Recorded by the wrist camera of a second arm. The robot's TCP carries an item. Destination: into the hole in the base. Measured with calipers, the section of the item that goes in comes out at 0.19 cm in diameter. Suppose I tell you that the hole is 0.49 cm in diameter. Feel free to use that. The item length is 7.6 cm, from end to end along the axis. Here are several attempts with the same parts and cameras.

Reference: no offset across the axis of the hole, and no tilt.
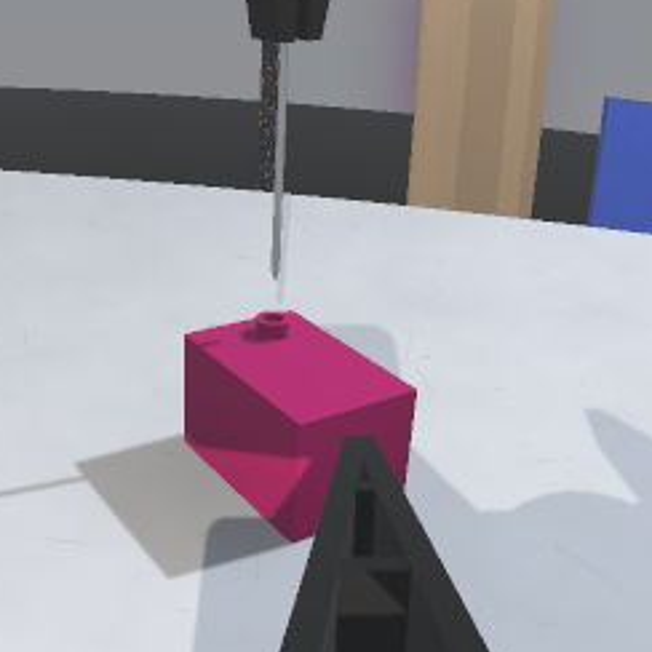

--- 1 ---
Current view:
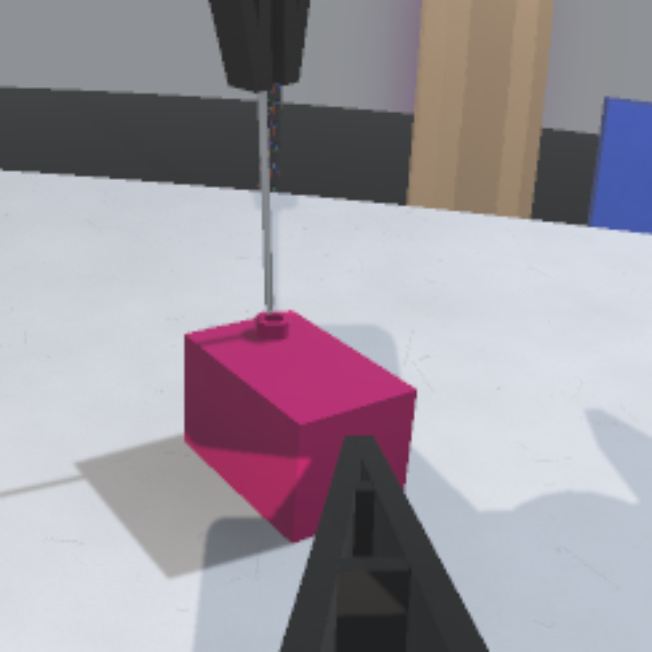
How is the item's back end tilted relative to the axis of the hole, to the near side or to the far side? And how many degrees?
4.7° to the near side
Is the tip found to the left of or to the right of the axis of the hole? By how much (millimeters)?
0.8 mm left
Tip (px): (269, 315)
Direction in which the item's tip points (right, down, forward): [0.04, 0.88, 0.47]

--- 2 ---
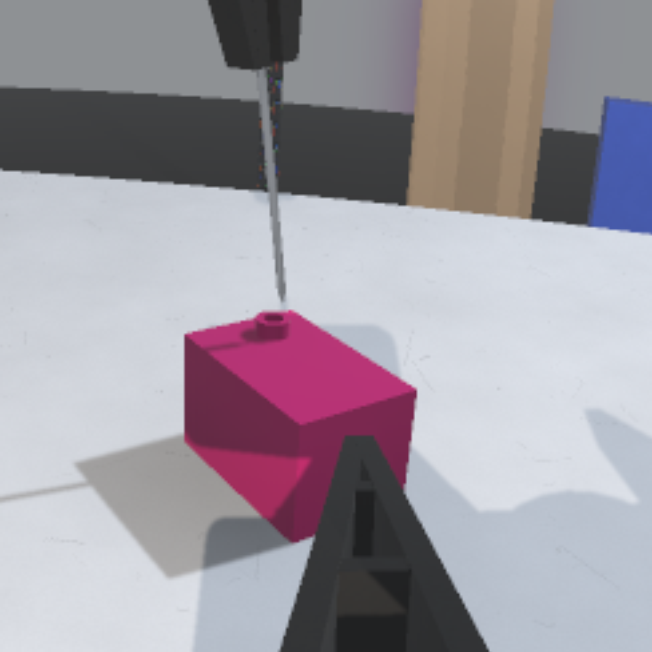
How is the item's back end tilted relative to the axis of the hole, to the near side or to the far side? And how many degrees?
1.6° to the near side
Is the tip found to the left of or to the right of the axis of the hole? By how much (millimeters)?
2.0 mm right
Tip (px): (282, 303)
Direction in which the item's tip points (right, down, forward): [0.10, 0.90, 0.42]

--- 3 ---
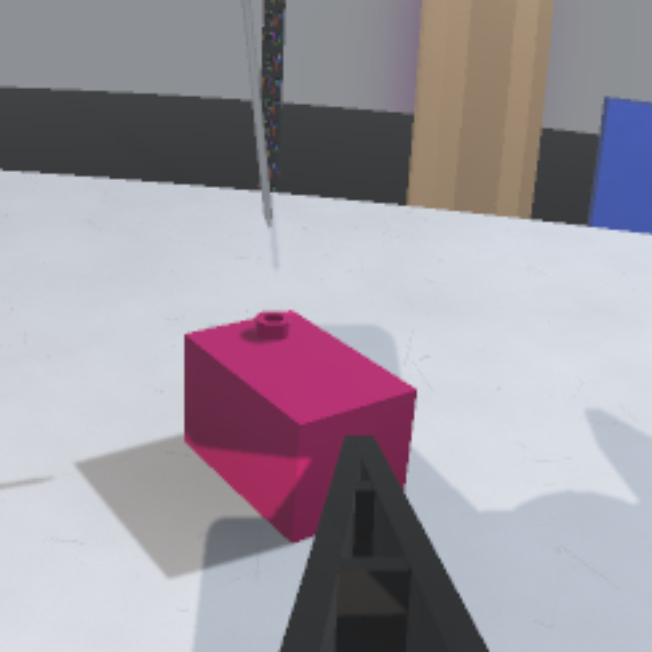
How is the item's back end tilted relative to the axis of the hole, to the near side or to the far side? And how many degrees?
0.6° to the near side
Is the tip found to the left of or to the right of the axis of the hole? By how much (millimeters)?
1.6 mm left
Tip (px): (269, 228)
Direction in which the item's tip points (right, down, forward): [0.10, 0.91, 0.40]

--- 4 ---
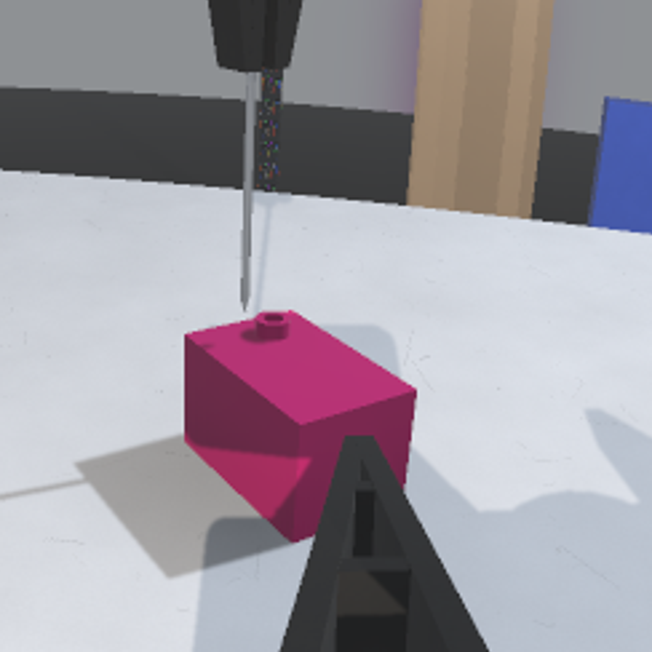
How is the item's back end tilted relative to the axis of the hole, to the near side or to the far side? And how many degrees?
0.0°
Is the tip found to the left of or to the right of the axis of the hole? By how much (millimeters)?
6.5 mm left
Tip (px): (244, 311)
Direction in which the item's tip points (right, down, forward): [-0.02, 0.92, 0.40]

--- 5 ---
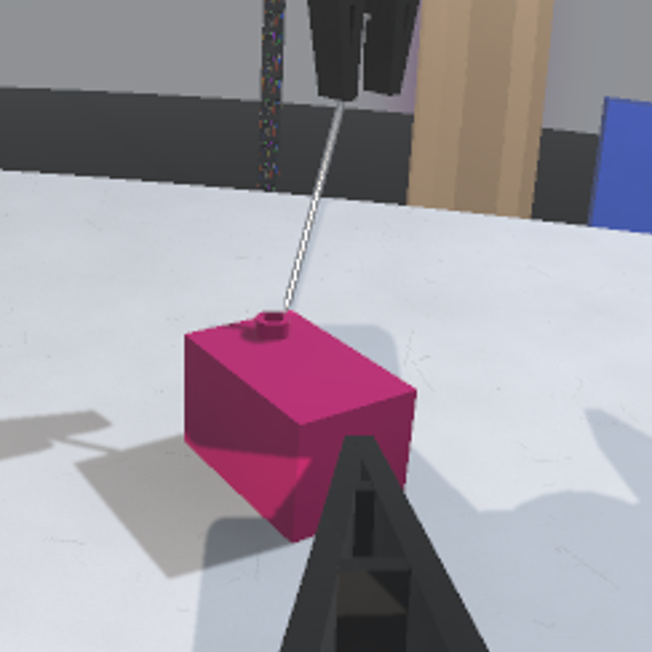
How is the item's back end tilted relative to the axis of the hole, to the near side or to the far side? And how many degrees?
30.8° to the far side
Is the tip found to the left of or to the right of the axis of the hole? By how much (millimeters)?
2.6 mm right
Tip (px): (284, 313)
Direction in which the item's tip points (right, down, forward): [-0.27, 0.96, -0.11]

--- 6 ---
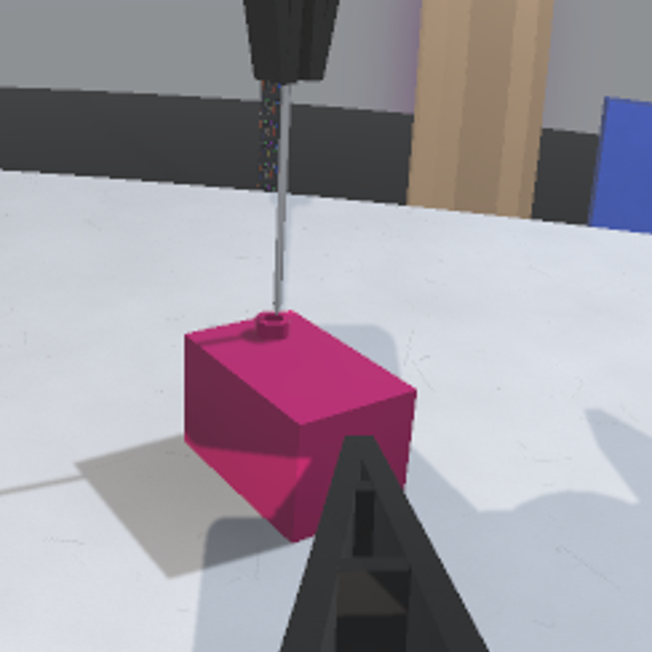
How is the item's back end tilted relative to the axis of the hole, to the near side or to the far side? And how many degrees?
0.0°
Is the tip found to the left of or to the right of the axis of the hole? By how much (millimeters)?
0.8 mm right
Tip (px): (276, 315)
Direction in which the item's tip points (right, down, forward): [-0.03, 0.92, 0.40]
